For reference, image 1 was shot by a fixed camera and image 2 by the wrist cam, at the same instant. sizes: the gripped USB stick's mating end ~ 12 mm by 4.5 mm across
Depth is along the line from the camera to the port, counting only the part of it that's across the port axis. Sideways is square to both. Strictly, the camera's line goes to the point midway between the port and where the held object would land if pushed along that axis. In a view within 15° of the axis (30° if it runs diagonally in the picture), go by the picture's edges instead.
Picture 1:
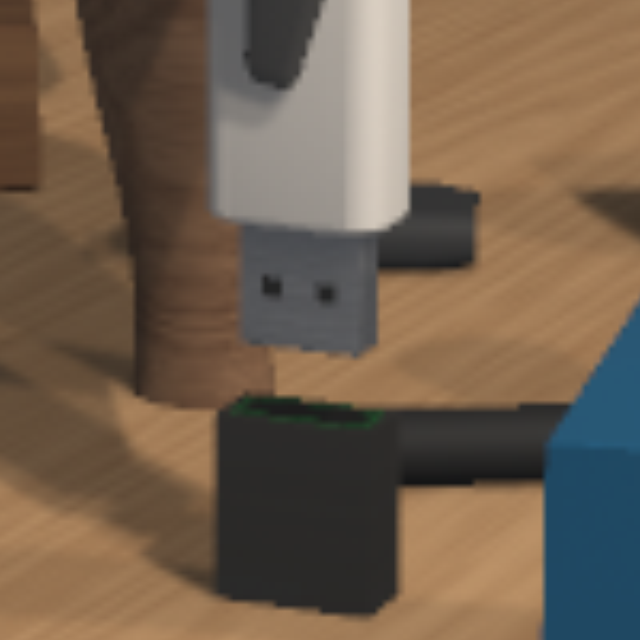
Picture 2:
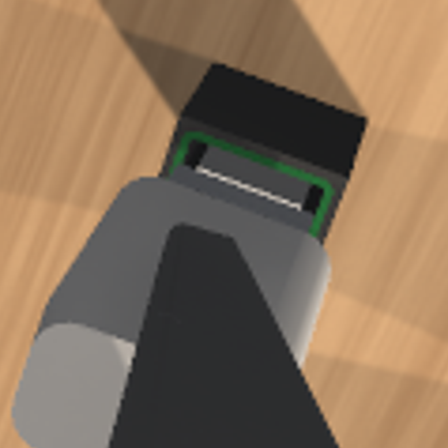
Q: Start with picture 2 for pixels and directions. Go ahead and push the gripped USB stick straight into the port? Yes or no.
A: Yes. It's lined up and straight, so guide it straight in.
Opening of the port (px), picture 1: x=307, y=412
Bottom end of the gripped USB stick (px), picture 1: x=307, y=344
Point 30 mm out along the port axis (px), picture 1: x=308, y=90
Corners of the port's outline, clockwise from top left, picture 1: x=236, y=411, x=256, y=397, x=379, y=413, x=360, y=427
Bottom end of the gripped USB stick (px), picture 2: x=237, y=211
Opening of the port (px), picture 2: x=249, y=187
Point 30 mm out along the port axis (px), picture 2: x=187, y=319
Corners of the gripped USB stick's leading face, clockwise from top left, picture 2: x=177, y=161, x=315, y=213, x=296, y=261, x=160, y=209
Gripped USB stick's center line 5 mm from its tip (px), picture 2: x=227, y=232
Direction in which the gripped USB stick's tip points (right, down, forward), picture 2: [0.18, -0.36, 0.91]
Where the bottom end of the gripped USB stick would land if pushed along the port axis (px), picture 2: x=248, y=187
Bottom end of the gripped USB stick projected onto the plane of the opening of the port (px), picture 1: x=307, y=412
